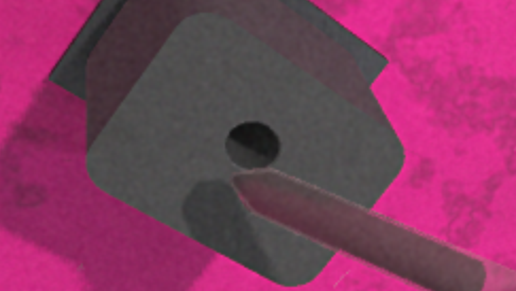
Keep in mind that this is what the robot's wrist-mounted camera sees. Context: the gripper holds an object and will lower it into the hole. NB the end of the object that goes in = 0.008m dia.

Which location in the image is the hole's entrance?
(252, 146)
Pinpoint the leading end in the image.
(233, 178)
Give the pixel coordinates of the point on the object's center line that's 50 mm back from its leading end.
(464, 279)
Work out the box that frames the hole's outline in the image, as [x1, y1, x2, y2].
[225, 122, 279, 170]
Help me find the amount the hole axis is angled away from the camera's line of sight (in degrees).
23°
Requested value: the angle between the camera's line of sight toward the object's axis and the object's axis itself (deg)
42°
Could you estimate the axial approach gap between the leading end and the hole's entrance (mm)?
10.1 mm
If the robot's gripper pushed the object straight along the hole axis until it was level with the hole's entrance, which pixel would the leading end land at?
(227, 154)
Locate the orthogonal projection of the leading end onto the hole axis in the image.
(259, 170)
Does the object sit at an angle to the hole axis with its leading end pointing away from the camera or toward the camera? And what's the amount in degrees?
Toward, 4°
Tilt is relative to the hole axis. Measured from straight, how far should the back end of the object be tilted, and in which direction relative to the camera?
4°, toward the camera
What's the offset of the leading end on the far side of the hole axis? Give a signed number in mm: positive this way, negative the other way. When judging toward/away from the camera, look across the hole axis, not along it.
0.5
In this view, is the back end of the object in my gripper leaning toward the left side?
No
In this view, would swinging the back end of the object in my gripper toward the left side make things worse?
No
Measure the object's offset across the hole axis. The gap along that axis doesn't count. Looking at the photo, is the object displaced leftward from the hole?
Yes
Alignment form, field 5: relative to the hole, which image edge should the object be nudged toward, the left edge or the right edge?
Right edge
